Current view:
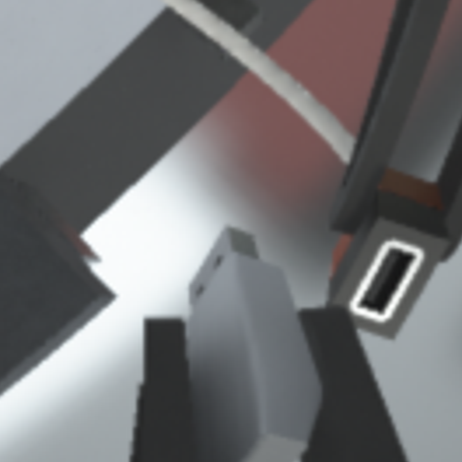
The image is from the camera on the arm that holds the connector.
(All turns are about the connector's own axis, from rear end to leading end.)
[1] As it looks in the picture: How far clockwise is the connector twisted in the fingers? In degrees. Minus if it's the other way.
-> 26
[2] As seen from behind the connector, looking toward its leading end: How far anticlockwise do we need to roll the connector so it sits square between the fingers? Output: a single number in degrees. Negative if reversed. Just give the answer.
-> 26
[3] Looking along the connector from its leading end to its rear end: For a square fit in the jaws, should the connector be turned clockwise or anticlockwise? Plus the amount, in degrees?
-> clockwise, 26 deg
